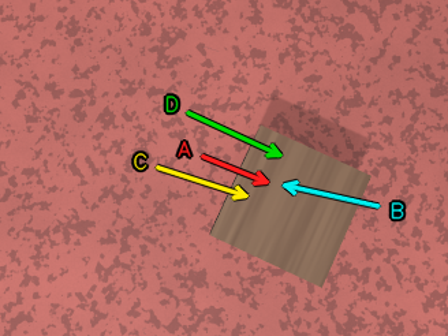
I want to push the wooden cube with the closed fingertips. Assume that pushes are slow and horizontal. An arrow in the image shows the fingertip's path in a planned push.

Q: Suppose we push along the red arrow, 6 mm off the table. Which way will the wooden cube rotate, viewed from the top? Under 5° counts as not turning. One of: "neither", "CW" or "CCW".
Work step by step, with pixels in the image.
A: The push goes from [202, 156] to [266, 182].
In the image, it goes mostly right.
The center of mass is at [283, 206]. Projected to the push's height, it's at [278, 207].
The push's line passes above the center of mass.
Pushing right, above the center of mass, turns it clockwise.
Answer: CW
